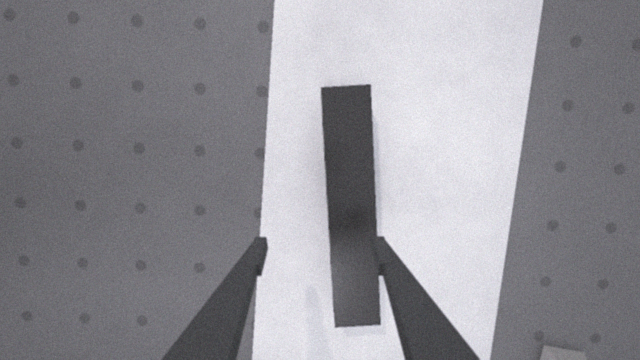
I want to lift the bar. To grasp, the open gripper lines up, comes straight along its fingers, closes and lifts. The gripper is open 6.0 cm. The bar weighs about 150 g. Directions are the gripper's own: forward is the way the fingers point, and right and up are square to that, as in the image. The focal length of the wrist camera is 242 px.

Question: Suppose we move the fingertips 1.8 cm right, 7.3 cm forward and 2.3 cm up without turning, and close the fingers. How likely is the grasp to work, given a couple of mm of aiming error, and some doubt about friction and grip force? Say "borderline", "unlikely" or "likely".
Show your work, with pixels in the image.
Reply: Open fingertips: (304, 155) and (380, 154)
Their height above the table: 0.7 cm
Way in: clear.
The fingers overlap it by 2.4 cm from their tips.
Width at the pads: 3.5 cm
Once gripped, the pads press on it about 5° from head-on.
Weight: about 150 g
Center of mass: (349, 207)
The pads can hold that.
Answer: likely

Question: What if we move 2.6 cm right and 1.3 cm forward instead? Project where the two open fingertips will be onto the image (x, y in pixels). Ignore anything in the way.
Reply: (313, 227) and (409, 227)

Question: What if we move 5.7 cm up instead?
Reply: (254, 150) and (384, 150)

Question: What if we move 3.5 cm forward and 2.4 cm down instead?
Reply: (279, 232) and (359, 231)
